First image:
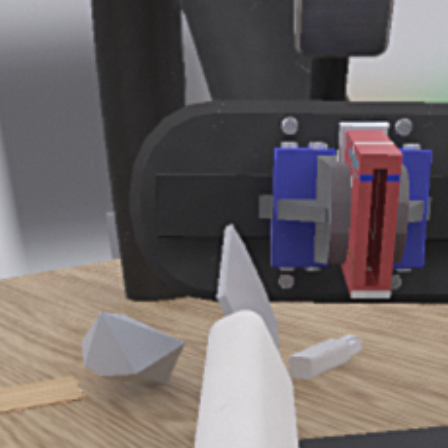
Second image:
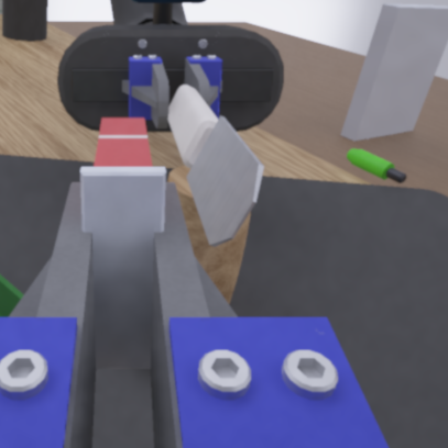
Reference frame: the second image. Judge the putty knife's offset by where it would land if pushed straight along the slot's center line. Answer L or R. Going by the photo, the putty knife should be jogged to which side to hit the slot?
L
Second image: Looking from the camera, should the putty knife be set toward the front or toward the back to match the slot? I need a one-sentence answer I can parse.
It should be set toward the front.
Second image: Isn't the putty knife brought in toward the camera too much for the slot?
No
